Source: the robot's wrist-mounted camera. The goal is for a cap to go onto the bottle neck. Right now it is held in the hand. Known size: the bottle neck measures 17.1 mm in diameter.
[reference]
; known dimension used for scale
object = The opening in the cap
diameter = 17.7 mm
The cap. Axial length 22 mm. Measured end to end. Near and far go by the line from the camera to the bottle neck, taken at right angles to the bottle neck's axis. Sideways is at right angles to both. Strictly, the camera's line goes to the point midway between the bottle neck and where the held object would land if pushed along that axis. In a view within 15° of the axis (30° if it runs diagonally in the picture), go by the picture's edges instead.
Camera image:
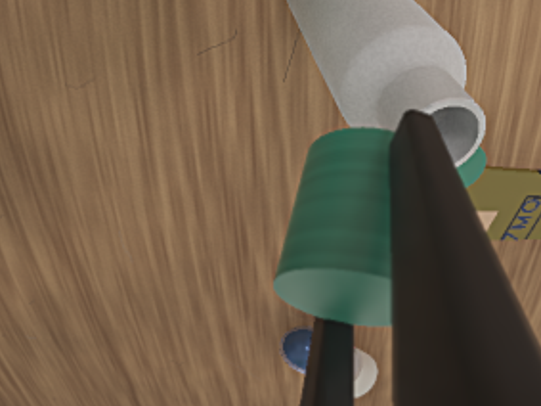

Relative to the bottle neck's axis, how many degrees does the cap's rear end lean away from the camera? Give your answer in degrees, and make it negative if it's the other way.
+4
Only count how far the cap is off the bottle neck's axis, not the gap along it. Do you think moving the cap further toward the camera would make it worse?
Yes
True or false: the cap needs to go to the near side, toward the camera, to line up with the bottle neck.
False
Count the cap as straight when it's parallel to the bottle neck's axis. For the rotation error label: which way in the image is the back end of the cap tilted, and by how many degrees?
Left, 30°
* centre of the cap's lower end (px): (374, 167)
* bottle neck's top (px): (444, 138)
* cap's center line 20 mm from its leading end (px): (354, 286)
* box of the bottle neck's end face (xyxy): [399, 98, 486, 176]
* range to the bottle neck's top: 10.4 cm
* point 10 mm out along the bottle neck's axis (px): (469, 171)
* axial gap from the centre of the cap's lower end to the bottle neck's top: 9.8 mm
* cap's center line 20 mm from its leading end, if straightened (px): (425, 258)
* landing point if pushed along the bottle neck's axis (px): (355, 131)
